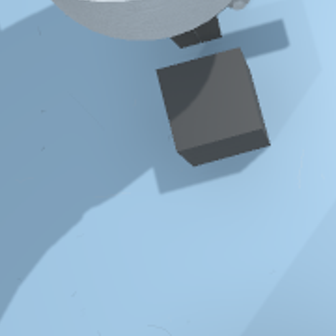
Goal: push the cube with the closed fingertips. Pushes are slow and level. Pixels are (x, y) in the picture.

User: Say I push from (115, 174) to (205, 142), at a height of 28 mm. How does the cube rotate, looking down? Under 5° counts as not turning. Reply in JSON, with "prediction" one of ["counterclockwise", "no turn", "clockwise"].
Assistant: {"prediction": "counterclockwise"}

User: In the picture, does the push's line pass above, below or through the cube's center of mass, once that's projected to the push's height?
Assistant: Below it
